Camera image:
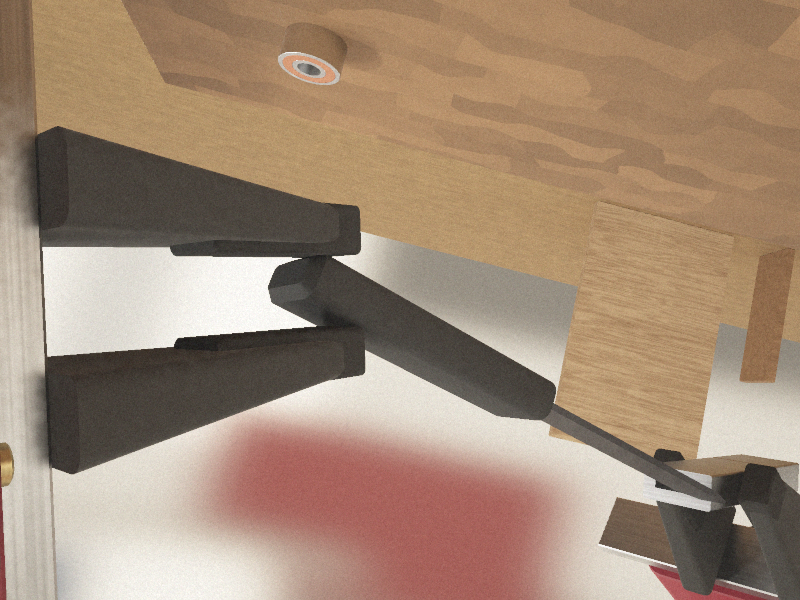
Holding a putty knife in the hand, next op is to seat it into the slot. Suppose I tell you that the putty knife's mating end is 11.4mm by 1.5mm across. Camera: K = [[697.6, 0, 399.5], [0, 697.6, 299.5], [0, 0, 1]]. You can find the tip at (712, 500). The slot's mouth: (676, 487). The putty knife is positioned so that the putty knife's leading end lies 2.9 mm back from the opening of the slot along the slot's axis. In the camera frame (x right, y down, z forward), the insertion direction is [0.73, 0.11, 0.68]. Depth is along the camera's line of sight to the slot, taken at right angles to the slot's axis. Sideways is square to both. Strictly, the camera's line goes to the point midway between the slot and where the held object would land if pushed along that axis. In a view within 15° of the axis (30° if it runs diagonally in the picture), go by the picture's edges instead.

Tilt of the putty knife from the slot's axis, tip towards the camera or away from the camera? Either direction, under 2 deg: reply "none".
towards
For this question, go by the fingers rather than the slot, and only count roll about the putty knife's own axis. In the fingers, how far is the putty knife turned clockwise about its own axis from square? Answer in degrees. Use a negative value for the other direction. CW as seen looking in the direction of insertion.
-3.9
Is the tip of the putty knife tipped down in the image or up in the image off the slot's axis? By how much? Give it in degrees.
down, 21.7 deg
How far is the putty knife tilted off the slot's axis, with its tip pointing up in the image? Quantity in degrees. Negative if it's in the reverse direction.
-21.7
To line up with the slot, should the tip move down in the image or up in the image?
up
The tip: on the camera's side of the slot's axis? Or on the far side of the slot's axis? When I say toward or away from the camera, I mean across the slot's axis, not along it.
camera's side
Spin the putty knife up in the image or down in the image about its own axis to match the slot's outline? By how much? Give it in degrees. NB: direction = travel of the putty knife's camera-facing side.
down, 1.2 deg
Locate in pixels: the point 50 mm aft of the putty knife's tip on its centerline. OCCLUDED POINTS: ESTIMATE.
(595, 437)
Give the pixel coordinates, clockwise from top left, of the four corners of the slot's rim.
(655, 478), (698, 486), (697, 496), (655, 487)
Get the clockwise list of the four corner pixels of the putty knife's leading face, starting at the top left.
(701, 496), (725, 501), (724, 504), (700, 499)
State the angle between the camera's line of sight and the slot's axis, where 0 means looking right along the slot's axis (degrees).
26.2 deg
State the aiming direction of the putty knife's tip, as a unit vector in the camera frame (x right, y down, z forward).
[0.76, 0.43, 0.48]
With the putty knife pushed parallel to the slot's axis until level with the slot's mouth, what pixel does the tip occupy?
(717, 499)
